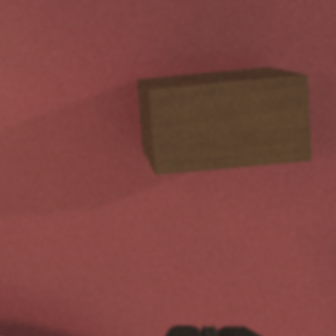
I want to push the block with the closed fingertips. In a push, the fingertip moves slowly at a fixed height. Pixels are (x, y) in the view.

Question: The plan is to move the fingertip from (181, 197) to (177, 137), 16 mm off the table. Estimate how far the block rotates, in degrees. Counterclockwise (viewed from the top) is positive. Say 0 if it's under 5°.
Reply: -9
